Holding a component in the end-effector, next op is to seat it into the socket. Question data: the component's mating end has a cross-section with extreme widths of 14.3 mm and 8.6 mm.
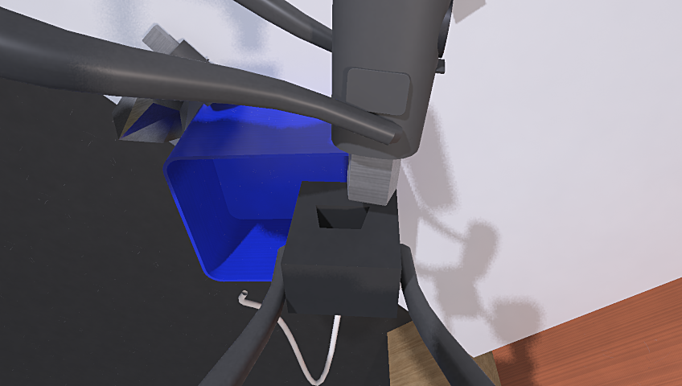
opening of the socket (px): (341, 216)
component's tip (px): (369, 194)
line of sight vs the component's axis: 54 deg
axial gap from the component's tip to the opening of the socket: 9.1 mm
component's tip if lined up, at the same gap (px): (340, 191)
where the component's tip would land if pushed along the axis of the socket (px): (368, 219)
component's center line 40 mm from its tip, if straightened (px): (373, 46)
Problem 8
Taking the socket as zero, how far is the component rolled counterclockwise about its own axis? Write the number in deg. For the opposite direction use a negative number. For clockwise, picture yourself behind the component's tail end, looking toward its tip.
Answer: -7
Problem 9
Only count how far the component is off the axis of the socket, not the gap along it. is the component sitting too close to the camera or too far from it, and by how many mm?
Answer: too close to the camera, 1.1 mm
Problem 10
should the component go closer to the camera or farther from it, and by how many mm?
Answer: farther from the camera, 1.1 mm
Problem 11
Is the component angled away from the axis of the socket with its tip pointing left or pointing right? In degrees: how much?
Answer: left, 4 deg
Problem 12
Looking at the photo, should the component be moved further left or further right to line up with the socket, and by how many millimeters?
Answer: Further left, 7.9 mm
